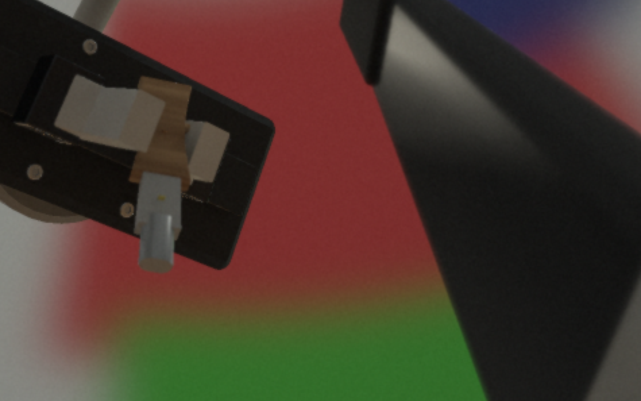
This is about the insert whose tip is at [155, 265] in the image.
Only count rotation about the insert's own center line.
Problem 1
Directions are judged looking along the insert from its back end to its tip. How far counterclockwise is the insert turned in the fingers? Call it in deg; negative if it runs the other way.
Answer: -21
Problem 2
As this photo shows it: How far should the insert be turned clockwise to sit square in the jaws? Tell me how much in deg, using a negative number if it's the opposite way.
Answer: 21
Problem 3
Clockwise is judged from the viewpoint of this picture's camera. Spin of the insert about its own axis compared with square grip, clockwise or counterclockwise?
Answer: Counterclockwise
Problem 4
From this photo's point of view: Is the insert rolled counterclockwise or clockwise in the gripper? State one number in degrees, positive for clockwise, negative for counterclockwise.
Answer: -21
